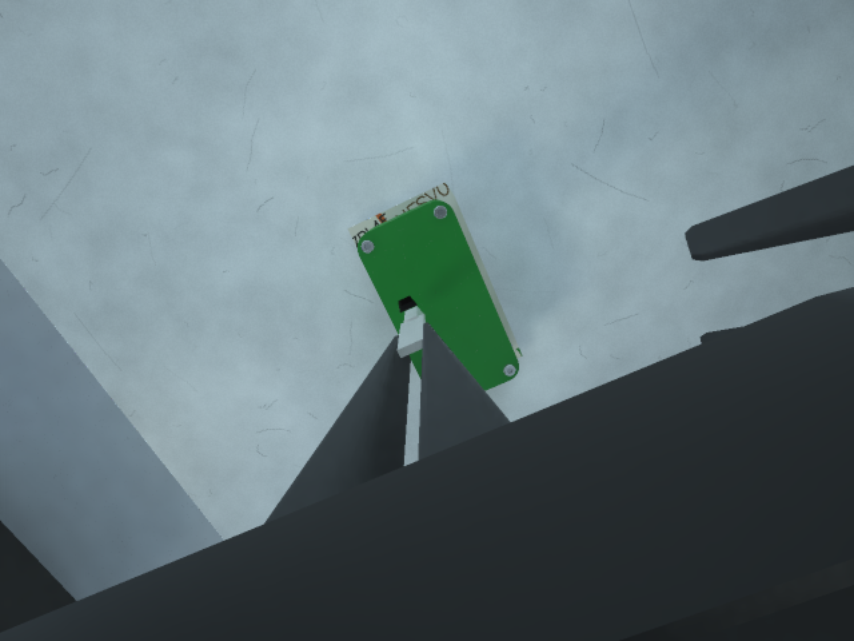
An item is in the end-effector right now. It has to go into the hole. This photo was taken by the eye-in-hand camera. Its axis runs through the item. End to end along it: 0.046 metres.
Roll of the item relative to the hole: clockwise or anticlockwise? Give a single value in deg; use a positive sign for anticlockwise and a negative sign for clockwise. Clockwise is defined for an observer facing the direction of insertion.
0
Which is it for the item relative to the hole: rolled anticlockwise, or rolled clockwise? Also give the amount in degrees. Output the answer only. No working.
0 deg
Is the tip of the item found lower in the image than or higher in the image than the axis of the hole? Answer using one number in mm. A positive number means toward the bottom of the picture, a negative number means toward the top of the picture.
2.7
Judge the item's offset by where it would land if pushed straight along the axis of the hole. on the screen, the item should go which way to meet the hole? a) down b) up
b
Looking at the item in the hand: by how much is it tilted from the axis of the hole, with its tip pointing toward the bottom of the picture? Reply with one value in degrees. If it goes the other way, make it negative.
0
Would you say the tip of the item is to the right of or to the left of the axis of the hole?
Right
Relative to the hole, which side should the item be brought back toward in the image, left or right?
Left
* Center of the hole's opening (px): [406, 303]
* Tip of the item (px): [413, 313]
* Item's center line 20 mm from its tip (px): [412, 326]
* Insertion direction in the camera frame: [-0.02, -0.27, 0.96]
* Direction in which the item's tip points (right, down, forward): [-0.02, -0.27, 0.96]
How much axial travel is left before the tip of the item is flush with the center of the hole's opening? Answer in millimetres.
Can't tell exactly from nearly end-on: about 0 to 21 mm. A look from the side would help.
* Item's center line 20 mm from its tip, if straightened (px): [412, 326]
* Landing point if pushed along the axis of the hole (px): [413, 309]
